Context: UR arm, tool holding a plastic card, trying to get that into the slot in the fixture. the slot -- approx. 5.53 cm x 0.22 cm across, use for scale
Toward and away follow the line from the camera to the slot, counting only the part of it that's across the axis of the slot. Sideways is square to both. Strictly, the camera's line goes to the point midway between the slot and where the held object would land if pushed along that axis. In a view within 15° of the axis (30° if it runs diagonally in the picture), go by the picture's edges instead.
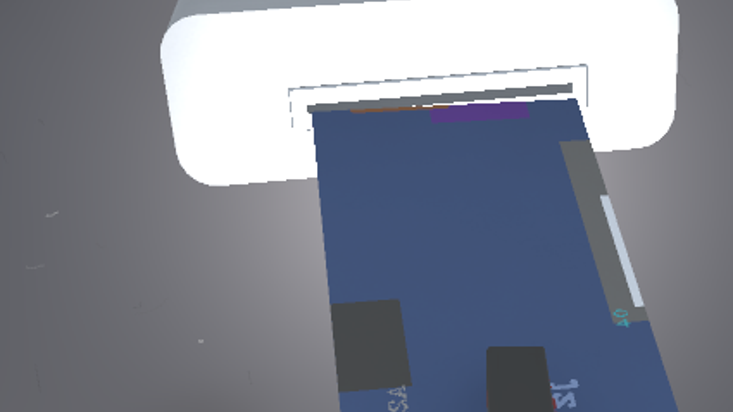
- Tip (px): x=446, y=105
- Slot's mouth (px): x=441, y=98
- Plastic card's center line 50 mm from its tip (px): x=486, y=295
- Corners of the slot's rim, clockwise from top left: x=307, y=104, x=571, y=82, x=571, y=93, x=308, y=115
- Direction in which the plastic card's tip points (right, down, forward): [-0.15, -0.77, 0.62]
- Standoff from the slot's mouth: 6.1 mm
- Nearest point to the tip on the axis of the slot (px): x=445, y=107
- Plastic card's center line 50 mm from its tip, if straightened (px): x=487, y=192
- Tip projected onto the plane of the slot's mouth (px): x=442, y=97

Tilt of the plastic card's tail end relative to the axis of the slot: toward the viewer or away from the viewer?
Away

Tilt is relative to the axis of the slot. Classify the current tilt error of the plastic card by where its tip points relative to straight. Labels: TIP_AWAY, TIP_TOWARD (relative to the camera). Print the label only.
TIP_TOWARD

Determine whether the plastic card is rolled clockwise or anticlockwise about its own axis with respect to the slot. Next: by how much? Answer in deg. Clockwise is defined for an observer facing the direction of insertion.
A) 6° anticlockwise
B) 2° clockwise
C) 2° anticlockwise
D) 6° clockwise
B

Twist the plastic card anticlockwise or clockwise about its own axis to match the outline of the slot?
Anticlockwise

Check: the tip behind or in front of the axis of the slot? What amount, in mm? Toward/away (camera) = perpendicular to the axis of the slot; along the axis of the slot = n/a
In front, 0.2 mm
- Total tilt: 25°
